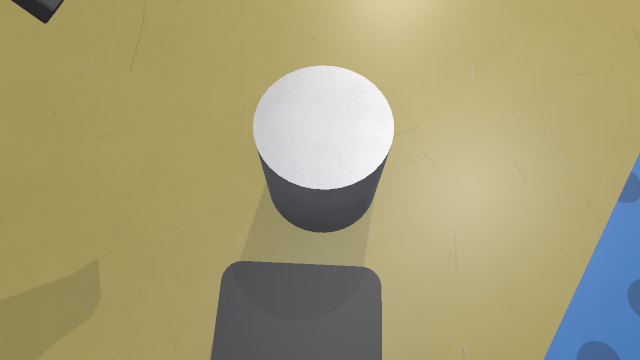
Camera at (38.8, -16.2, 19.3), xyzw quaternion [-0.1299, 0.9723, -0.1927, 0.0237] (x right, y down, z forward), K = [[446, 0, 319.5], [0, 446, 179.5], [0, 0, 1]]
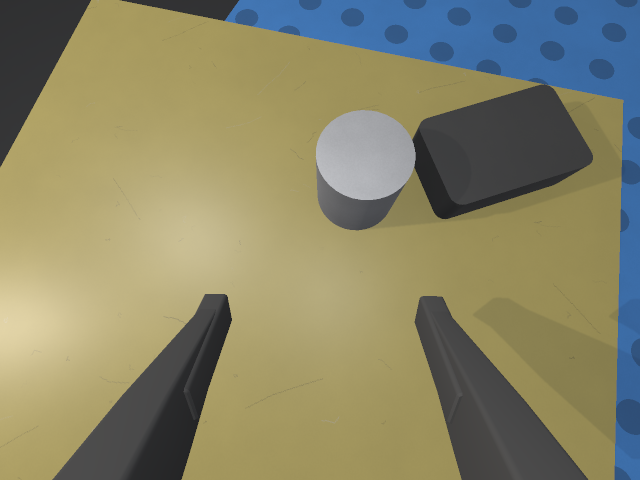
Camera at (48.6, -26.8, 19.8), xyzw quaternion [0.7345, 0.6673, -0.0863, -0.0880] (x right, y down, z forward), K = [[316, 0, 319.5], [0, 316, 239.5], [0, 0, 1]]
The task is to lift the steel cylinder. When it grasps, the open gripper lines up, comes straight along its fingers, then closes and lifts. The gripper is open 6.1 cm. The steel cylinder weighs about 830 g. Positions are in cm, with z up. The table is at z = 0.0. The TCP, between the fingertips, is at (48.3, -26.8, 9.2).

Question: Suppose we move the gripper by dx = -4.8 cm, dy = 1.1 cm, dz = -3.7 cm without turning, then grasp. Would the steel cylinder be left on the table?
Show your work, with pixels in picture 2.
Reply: Open fingertips: (272, 205) and (400, 206)
Their height above the table: 5.5 cm
Way in: clear.
Between the pads: nothing. They close 0.4 cm short of it.
Answer: Yes

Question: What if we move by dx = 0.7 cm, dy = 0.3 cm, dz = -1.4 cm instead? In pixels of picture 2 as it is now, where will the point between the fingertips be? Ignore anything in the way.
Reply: (332, 329)

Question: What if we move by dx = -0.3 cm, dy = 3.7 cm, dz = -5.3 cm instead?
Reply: (397, 298)
